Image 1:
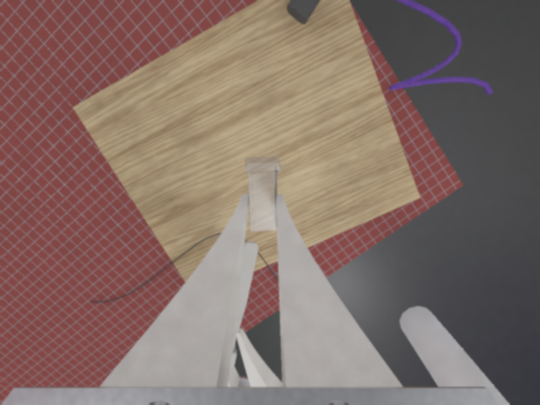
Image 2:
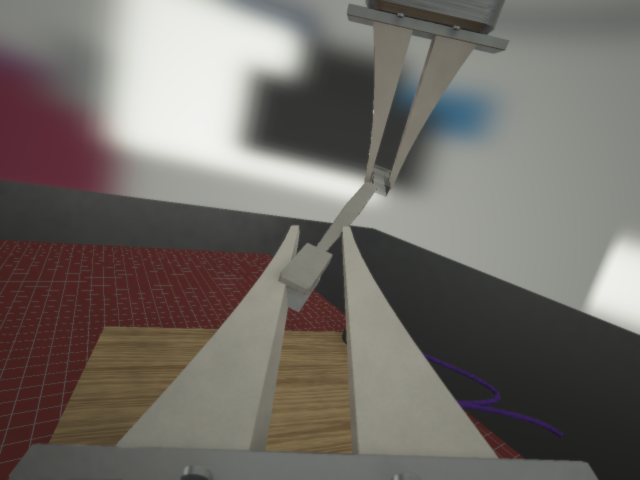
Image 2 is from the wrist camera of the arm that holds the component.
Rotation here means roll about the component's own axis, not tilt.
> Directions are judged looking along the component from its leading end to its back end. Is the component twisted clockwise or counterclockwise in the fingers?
counterclockwise
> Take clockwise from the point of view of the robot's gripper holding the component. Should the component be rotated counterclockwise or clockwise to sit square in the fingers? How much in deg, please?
18.1° counterclockwise
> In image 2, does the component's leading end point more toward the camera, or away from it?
away
